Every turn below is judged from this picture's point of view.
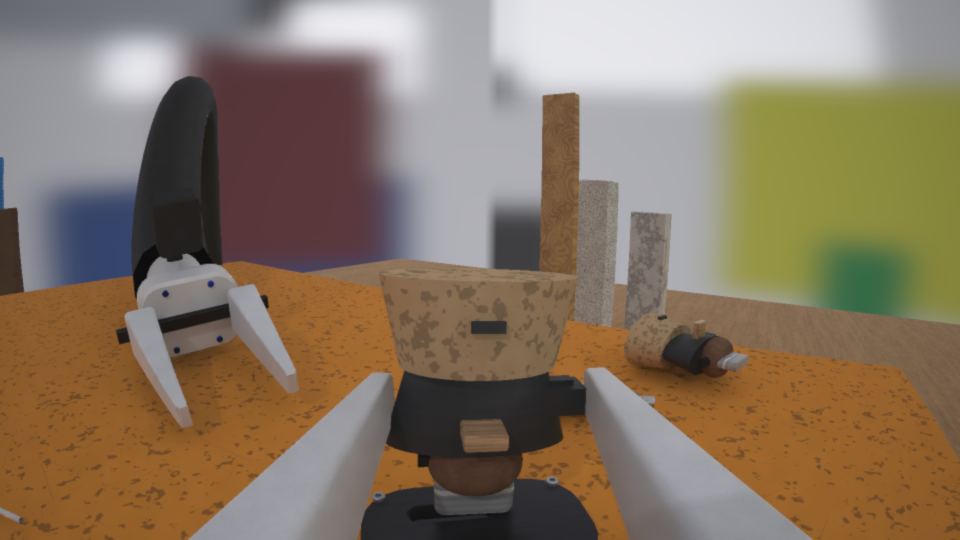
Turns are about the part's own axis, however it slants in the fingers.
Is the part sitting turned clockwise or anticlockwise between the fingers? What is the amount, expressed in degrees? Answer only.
8° anticlockwise
